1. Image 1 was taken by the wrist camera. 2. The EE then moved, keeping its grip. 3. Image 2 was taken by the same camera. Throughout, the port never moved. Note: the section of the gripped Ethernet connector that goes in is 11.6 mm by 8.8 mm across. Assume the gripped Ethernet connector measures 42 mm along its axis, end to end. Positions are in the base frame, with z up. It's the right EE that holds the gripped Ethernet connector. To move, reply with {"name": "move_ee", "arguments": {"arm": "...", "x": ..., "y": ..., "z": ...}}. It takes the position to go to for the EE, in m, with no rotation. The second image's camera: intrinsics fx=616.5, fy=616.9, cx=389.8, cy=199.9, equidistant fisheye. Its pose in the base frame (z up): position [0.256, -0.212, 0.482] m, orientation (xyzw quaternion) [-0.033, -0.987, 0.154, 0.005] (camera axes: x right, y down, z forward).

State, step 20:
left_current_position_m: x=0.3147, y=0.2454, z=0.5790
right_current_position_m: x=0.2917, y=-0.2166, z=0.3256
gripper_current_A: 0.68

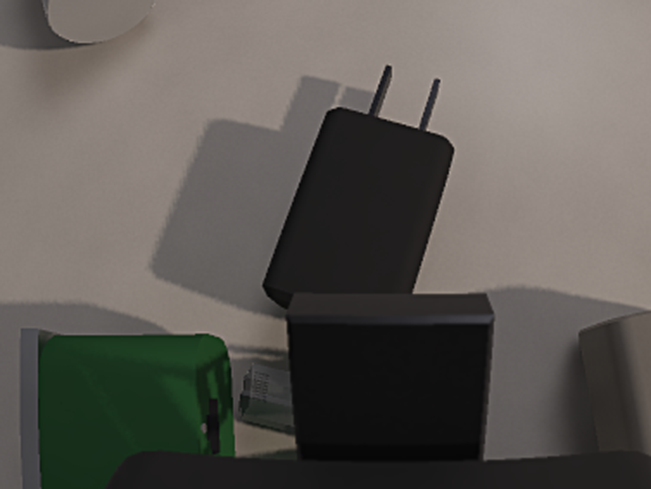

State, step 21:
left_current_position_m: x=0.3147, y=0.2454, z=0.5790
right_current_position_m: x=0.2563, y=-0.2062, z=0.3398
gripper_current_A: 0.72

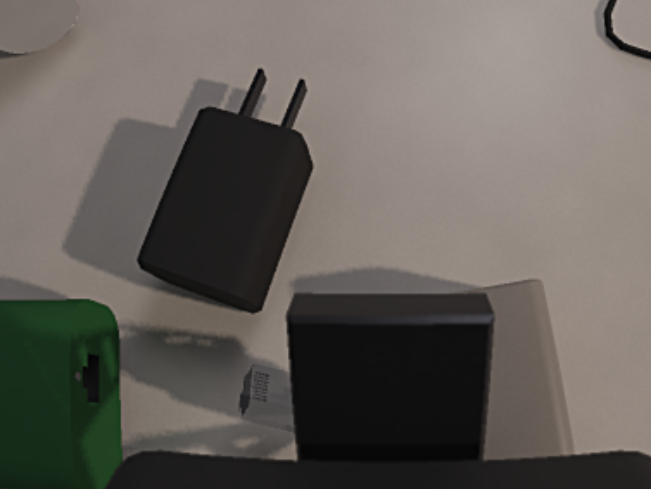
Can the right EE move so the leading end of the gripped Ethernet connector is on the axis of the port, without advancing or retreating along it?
{"name": "move_ee", "arguments": {"arm": "right", "x": 0.2563, "y": -0.2092, "z": 0.3387}}
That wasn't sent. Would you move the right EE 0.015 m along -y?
{"name": "move_ee", "arguments": {"arm": "right", "x": 0.2563, "y": -0.2212, "z": 0.3398}}
